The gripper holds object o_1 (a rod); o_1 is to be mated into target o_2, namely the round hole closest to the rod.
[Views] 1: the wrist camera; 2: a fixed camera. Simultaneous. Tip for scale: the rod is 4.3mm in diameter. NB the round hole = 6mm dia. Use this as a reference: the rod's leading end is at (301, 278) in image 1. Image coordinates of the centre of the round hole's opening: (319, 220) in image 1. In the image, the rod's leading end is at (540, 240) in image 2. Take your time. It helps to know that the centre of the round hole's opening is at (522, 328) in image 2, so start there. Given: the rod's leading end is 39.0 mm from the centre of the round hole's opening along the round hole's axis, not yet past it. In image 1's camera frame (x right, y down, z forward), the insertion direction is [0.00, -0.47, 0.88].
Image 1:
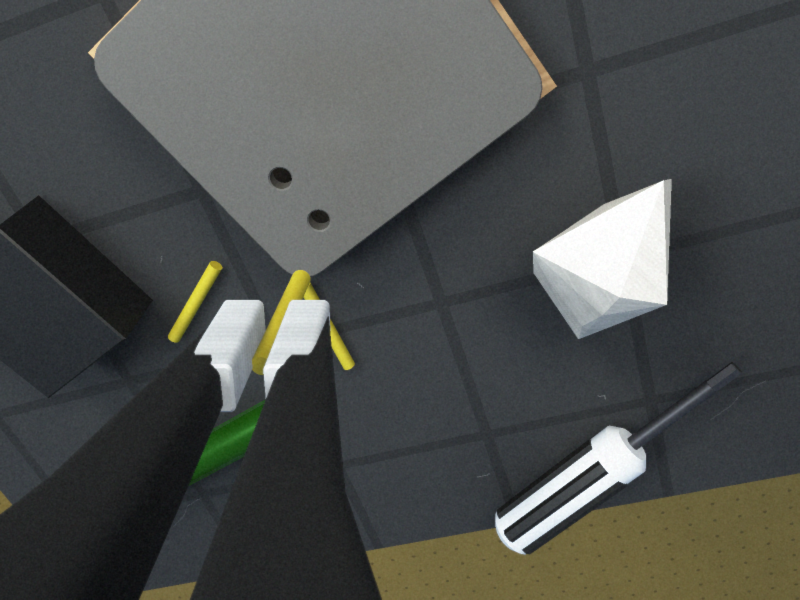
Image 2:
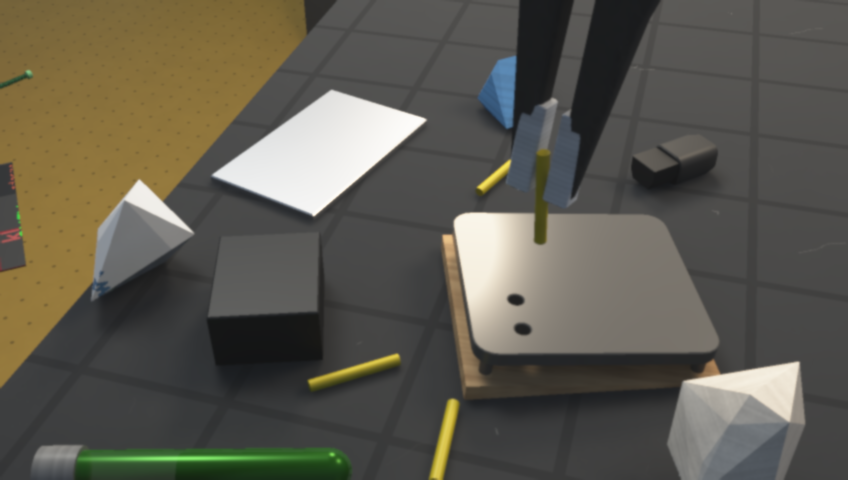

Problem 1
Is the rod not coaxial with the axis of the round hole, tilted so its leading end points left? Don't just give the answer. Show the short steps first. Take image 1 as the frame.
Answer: Leading end at (301, 278)
30 mm back along its center line: (267, 352)
If it were straight, that would be at (282, 346)
The difference has a component of 12.7 px left
At about 5.19 px/mm, that's 12.7 / 5.19 = 2.4 mm
Its rear end leans asin(2.4 / 30) = 5° that way, so its leading end points right
=> no
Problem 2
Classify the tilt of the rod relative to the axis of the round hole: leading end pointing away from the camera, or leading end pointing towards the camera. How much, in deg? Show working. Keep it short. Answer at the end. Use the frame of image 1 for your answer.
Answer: Leading end at (301, 278)
30 mm back along its center line: (267, 352)
If it were straight, that would be at (282, 346)
The difference has a component of 10.4 px away from the camera
At about 4.3 px/mm, that's 10.4 / 4.3 = 2.4 mm
Its rear end leans asin(2.4 / 30) = 5° that way, so its leading end points towards the camera
=> 5° towards
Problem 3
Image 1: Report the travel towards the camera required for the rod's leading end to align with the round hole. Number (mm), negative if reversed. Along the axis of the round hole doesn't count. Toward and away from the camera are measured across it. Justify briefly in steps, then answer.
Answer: Image 1: leading end at (301, 278), round hole at (319, 220)
Image 2: leading end at (540, 240), round hole at (522, 328)
Let g be the gap along the axis, d the offset away from image 1's camera, and s the offset to the right in image 1
s ≈ -0.4 mm
In image 1 it looks 13.9 mm out along the axis: 0.38 g + 0.92 d = 13.9
In image 2 it looks 29.7 mm out along the axis: 0.74 g - 0.51 d - 0.43 s = 29.7
Solving: g = 39.2 mm, d = -1.1 mm
=> -1.1
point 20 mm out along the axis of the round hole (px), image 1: (311, 249)
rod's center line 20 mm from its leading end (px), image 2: (541, 190)
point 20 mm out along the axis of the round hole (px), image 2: (530, 286)
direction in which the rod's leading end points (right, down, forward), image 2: [0.05, 0.80, 0.59]
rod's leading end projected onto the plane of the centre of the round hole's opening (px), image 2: (524, 327)
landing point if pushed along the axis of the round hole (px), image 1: (318, 216)
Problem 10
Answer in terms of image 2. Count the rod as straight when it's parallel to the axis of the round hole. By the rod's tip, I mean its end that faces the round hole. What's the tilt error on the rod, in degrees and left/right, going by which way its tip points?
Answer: 7° right
